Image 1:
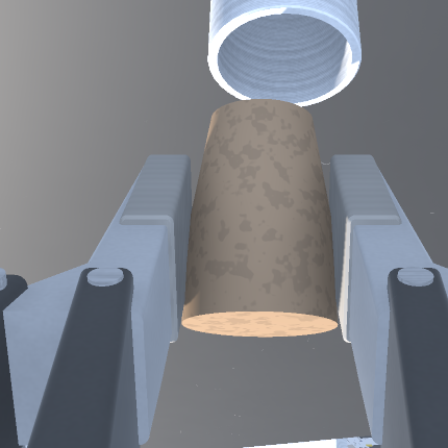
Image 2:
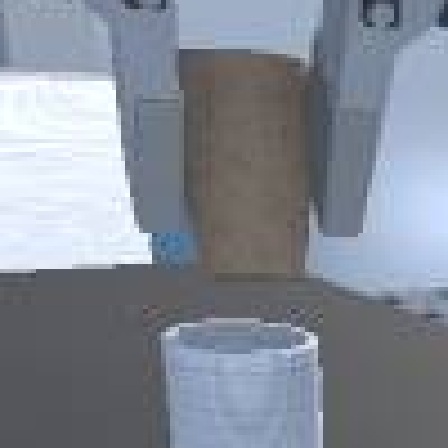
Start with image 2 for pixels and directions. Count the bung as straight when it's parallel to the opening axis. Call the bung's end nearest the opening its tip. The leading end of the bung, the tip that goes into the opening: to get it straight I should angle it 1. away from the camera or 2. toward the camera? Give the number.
1
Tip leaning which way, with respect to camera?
Toward the camera.
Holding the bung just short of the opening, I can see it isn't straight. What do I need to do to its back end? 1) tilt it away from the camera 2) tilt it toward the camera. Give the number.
2
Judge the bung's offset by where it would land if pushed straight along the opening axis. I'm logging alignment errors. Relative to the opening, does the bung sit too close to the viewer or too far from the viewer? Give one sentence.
It sits too far from the viewer.
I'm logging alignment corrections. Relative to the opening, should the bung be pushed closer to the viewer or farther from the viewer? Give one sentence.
It should be pushed closer to the viewer.
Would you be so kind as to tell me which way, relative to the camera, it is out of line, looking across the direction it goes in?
Away from the camera
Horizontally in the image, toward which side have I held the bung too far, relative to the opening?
The right.
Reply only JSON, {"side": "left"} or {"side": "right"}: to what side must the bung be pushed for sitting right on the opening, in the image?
{"side": "left"}
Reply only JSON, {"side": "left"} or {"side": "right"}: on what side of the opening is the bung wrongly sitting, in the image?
{"side": "right"}
